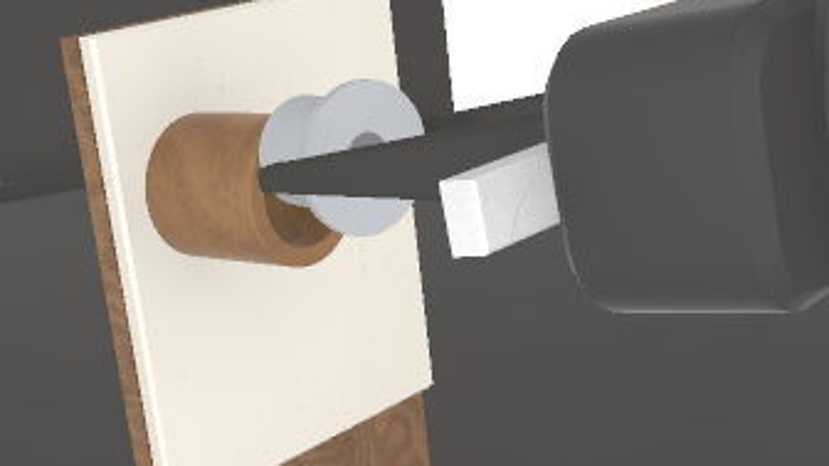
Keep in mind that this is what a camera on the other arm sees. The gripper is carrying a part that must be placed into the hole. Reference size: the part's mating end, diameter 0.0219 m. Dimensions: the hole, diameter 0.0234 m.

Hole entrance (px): (304, 191)
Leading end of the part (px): (304, 150)
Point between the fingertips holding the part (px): (331, 157)
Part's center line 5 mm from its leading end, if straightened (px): (322, 150)
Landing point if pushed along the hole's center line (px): (290, 149)
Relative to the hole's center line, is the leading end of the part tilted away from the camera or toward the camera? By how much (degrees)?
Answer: 9° away
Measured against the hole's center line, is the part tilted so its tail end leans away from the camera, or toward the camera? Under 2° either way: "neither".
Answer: Toward
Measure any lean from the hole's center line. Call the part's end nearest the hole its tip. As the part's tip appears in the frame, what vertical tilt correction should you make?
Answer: Tip tilted down
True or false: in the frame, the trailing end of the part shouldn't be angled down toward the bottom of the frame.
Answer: True
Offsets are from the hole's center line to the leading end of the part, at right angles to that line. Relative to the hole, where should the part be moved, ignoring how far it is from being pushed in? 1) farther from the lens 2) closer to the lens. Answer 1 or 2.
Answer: 1
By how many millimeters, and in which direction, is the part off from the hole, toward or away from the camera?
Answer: 5 mm toward the camera
